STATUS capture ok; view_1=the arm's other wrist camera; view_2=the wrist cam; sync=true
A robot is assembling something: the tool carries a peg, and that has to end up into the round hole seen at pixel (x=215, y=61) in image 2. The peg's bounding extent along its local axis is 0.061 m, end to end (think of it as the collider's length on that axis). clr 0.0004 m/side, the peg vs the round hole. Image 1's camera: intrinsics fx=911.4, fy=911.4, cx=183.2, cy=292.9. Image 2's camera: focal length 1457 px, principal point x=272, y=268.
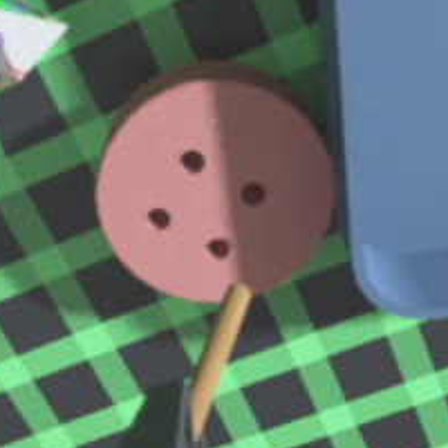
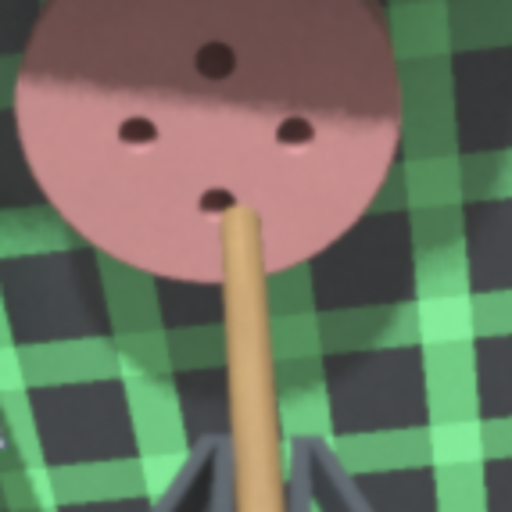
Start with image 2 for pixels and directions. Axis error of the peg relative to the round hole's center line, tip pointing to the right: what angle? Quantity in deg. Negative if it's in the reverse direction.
-5
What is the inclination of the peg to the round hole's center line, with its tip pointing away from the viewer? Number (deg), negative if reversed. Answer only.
-18
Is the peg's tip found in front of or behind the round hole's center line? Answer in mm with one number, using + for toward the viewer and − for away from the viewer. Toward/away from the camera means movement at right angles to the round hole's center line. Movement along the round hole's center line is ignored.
-5.6
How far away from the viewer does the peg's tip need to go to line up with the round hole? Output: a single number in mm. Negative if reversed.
-5.6
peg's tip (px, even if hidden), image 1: x=239, y=291
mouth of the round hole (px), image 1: x=253, y=194
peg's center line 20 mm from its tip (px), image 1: x=211, y=362
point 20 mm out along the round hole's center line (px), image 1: x=260, y=235
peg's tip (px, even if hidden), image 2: x=239, y=216
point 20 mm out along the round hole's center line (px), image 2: x=209, y=123
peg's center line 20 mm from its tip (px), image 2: x=249, y=353
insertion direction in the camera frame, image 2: [0.00, -0.49, 0.87]
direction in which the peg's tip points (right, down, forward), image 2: [-0.07, -0.73, 0.68]
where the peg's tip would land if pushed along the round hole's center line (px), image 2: x=244, y=102
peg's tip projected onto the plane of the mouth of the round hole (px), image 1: x=231, y=216
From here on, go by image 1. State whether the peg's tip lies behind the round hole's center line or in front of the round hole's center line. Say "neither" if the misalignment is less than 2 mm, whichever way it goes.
behind
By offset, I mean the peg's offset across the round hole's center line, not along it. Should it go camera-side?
Yes.
